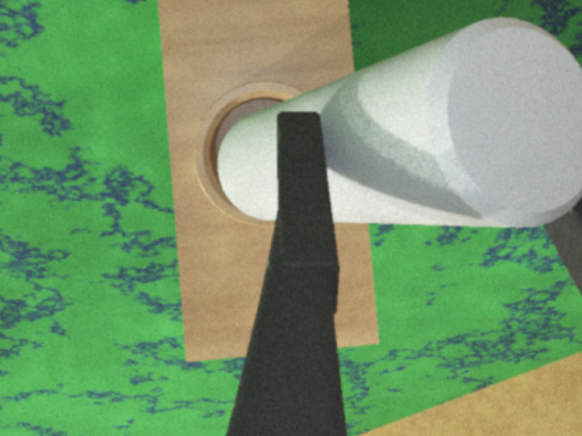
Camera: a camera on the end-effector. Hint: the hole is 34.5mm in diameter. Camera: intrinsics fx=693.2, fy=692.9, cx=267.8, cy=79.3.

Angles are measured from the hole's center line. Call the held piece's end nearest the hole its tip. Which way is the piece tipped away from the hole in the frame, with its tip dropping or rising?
dropping

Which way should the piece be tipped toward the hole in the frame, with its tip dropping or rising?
rising

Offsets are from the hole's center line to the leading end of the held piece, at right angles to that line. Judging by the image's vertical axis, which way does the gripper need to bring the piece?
Up

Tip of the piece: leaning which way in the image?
Left

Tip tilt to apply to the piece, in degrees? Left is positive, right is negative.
-18°
